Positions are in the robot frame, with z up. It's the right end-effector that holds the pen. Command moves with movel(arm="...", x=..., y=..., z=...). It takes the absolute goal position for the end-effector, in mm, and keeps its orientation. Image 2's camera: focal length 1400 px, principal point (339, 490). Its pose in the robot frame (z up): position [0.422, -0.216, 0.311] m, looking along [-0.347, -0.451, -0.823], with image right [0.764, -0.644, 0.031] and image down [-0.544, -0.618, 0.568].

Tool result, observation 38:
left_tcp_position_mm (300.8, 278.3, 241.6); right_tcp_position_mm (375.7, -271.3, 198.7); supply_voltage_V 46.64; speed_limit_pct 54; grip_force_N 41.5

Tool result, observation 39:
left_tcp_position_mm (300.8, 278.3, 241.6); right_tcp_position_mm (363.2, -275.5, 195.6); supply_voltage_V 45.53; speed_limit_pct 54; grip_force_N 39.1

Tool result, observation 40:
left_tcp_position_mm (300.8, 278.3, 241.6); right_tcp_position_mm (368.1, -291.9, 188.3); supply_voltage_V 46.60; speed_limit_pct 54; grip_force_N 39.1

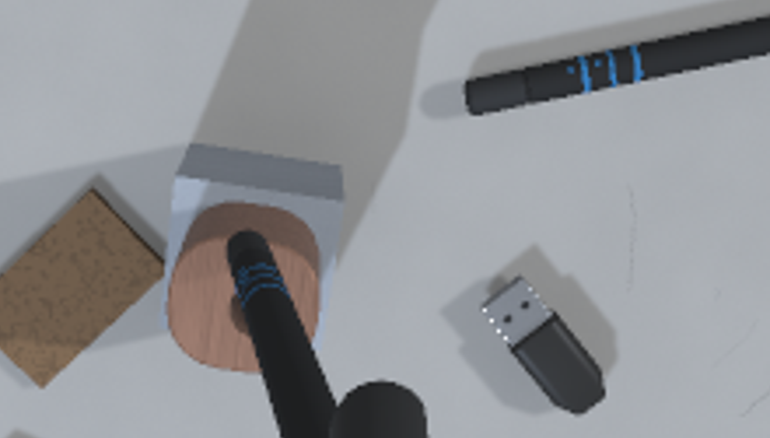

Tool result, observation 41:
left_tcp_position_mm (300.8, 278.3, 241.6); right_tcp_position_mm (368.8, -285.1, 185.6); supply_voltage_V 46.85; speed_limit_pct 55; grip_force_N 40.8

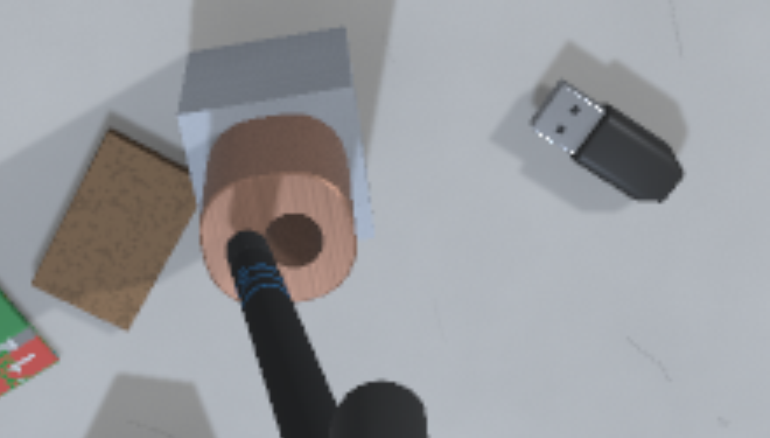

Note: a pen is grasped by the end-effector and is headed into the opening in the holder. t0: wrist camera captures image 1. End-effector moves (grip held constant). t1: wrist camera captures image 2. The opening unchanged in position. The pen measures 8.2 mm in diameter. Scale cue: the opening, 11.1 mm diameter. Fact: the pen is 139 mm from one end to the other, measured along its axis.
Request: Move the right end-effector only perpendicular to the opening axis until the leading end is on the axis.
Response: movel(arm="right", x=375.8, y=-290.2, z=185.6)
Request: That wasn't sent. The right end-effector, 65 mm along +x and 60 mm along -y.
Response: movel(arm="right", x=433.8, y=-345.1, z=185.6)
